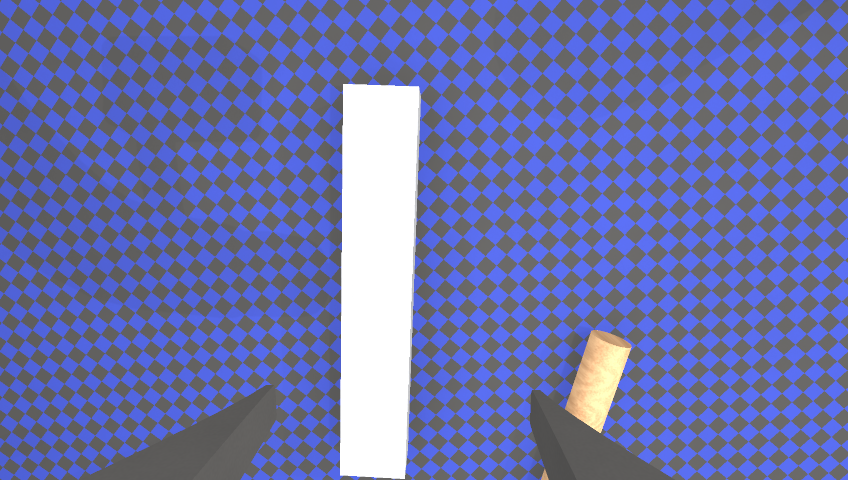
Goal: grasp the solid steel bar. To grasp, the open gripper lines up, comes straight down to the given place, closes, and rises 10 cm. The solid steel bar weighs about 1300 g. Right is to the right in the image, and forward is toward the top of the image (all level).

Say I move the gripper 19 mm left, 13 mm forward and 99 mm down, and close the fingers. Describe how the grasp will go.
It's held firmly, and lifts cleanly.
